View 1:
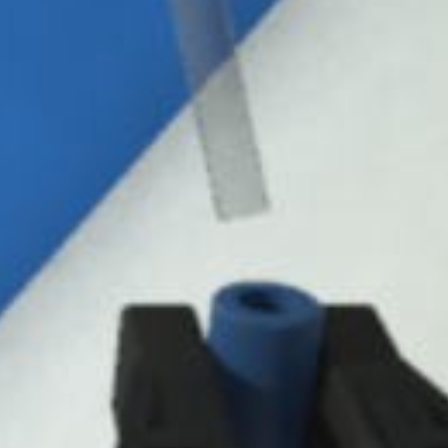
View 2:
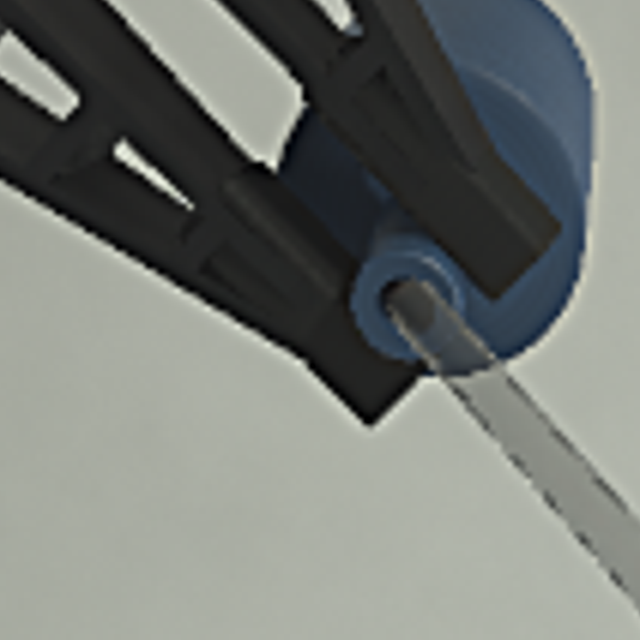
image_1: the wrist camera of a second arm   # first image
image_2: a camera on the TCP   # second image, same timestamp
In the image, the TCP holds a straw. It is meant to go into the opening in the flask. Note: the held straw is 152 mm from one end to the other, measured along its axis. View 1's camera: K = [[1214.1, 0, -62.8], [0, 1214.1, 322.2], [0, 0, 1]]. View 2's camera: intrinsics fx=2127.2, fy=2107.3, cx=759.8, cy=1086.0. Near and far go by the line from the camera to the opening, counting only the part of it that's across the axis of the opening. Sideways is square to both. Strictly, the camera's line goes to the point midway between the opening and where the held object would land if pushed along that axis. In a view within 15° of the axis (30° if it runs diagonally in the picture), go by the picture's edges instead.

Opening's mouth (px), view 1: (267, 301)
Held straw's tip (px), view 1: (244, 216)
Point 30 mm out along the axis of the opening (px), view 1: (300, 42)
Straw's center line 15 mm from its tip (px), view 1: (216, 85)
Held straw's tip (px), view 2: (412, 304)
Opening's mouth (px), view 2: (405, 307)
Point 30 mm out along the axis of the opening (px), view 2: (379, 397)
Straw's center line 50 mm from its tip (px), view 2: (611, 533)
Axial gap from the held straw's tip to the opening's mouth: 11 mm
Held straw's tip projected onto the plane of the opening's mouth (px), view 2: (421, 275)
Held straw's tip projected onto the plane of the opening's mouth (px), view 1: (234, 305)
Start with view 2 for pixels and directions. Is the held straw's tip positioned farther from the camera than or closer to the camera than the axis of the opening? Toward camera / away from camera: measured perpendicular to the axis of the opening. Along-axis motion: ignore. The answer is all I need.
Closer
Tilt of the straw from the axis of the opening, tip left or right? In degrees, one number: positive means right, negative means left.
-28.9
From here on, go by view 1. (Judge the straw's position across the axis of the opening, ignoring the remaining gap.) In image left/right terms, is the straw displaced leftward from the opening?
Yes
